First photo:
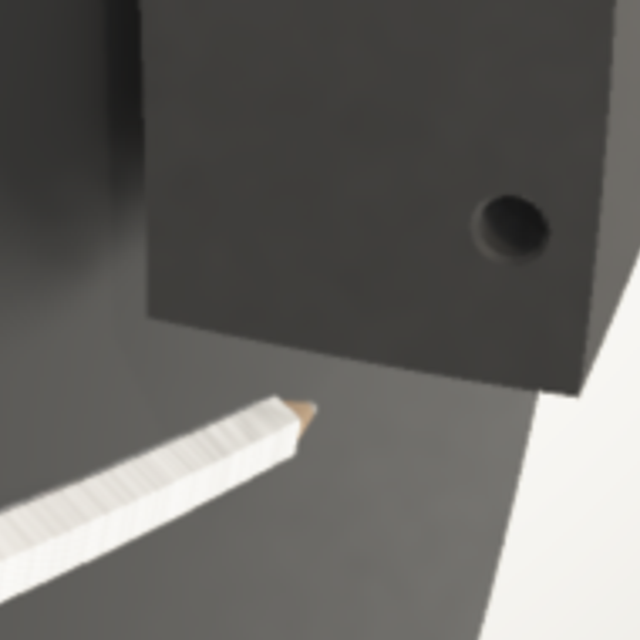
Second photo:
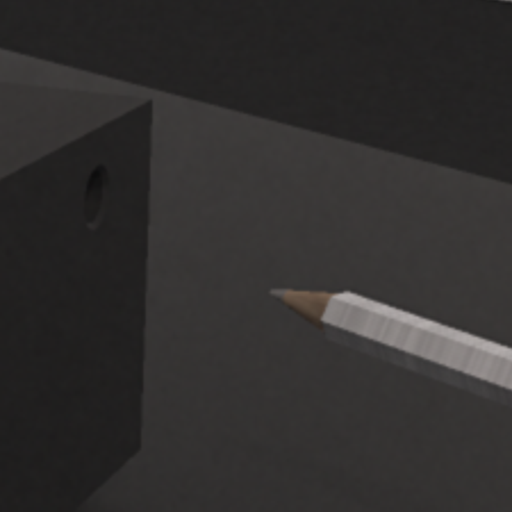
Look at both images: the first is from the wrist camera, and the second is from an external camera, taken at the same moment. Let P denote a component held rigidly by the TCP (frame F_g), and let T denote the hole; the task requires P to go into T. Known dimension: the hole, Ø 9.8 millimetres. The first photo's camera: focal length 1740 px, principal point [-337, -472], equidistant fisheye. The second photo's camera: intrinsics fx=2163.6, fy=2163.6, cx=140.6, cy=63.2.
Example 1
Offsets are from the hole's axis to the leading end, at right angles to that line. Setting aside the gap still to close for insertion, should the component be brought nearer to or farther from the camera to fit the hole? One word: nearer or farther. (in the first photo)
nearer
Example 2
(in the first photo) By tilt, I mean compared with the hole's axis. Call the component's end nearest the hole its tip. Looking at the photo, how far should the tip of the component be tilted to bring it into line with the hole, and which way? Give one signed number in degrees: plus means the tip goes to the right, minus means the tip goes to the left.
-11°
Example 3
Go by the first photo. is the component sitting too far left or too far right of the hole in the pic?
too far left
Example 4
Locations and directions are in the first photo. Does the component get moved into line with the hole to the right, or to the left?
right
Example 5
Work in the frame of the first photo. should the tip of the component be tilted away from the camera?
no
